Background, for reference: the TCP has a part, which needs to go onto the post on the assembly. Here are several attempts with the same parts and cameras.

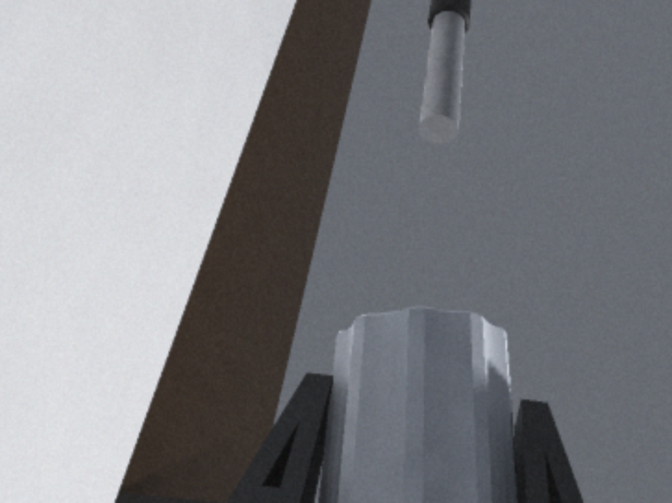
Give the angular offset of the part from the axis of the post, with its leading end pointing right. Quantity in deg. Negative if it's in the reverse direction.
-5
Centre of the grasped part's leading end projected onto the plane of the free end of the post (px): (438, 150)

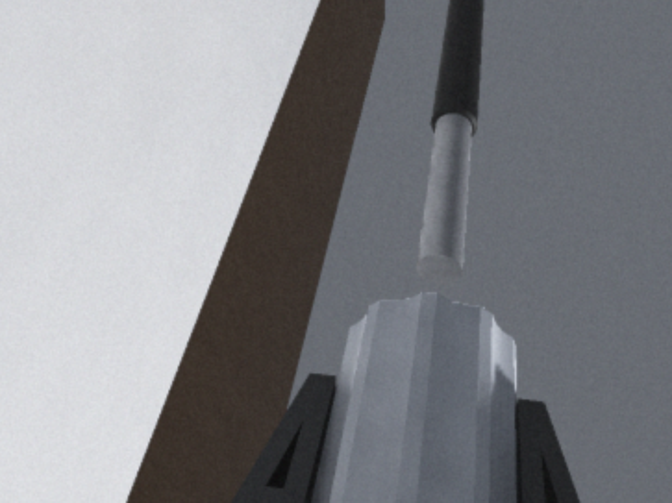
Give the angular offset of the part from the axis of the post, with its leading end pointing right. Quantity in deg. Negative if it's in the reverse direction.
0
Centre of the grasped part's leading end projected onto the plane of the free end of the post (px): (439, 270)

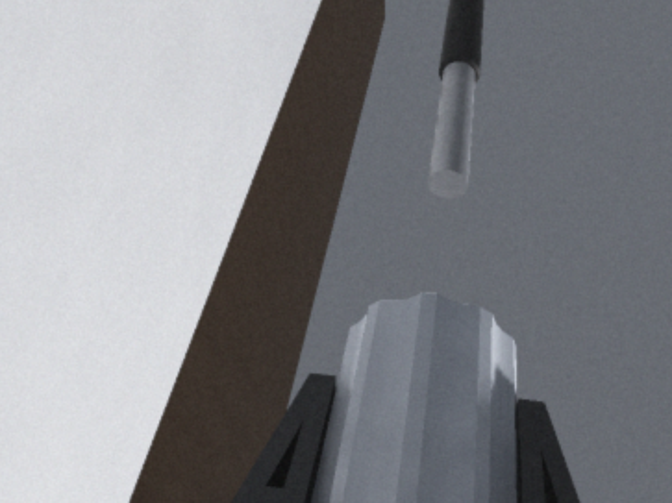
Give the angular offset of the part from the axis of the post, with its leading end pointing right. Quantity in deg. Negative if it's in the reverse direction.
0
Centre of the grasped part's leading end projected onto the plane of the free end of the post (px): (448, 184)

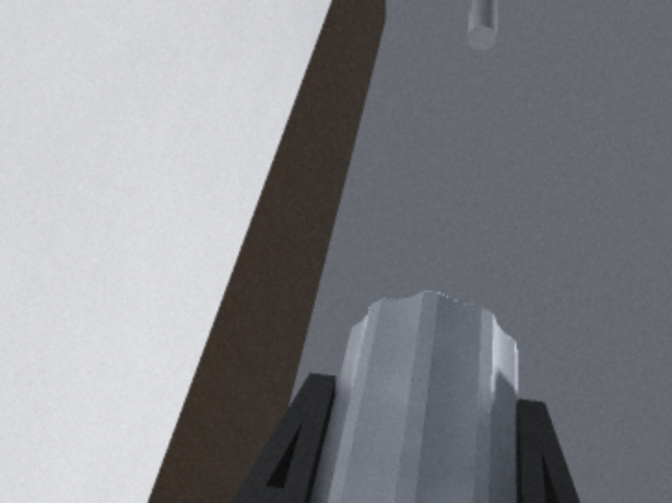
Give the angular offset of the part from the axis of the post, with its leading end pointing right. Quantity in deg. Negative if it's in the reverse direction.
1
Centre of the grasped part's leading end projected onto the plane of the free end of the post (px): (463, 38)

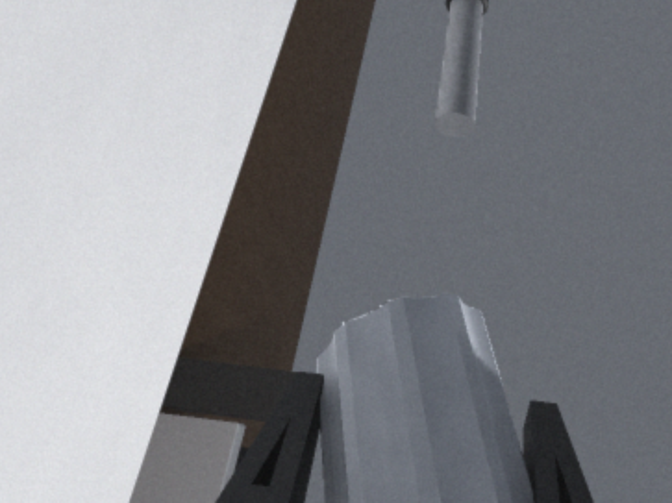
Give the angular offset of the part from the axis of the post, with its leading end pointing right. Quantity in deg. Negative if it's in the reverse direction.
-19
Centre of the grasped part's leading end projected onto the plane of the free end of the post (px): (430, 132)

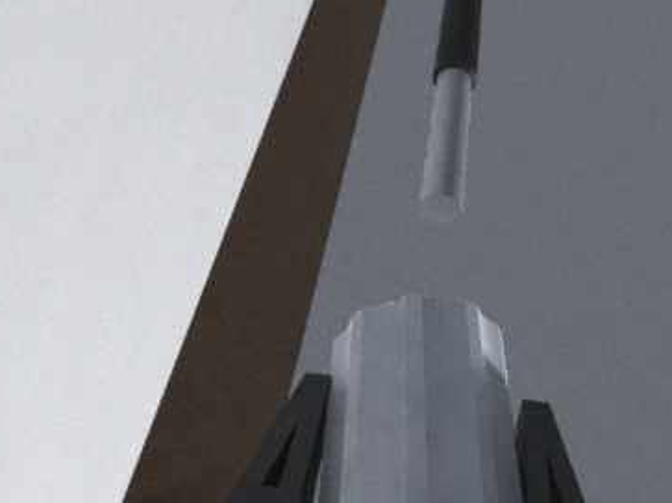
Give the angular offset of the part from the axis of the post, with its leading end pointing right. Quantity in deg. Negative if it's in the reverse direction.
-9
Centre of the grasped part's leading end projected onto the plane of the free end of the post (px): (432, 221)
